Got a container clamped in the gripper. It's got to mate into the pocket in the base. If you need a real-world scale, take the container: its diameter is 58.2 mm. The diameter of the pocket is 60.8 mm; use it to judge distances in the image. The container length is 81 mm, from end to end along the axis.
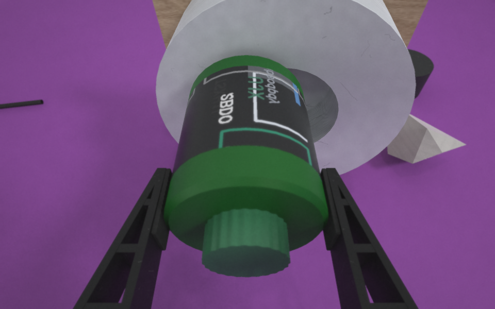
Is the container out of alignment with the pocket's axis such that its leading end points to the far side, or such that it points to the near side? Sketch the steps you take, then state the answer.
If it were straight, the container would be seen about 42° from end-on
It's seen about 39° from end-on
Its tail end leans 42 - 39 = 3° to the near side, so its leading end points to the far side
Final answer: far side
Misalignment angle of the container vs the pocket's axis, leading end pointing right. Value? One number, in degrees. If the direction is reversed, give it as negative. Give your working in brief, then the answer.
Leading end at (246, 104)
50 mm back along its center line: (246, 184)
If it were straight, that would be at (236, 187)
The difference has a component of 10.2 px right
At about 2.47 px/mm, that's 10.2 / 2.47 = 4.1 mm
Its tail end leans asin(4.1 / 50) = 5° that way, so its leading end points left
Final answer: -5
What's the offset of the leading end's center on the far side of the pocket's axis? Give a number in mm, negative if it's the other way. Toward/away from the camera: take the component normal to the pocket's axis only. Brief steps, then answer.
Leading end at (246, 104), pocket at (280, 115)
Gap along the axis ≈ 3.9 mm
Pushed straight in, it lands at (247, 99)
Its miss has a component of 13.8 px to the near side
Scale that way ≈ 1.4 px/mm
Offset = 13.8 / 1.4 = 9.9 mm
Final answer: -9.9
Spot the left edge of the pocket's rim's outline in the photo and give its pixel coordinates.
(226, 112)
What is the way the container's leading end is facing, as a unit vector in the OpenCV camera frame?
[0.00, -0.76, 0.65]
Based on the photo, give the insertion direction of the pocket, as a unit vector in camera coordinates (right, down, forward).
[0.08, -0.78, 0.62]
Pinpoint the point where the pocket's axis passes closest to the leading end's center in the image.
(280, 120)
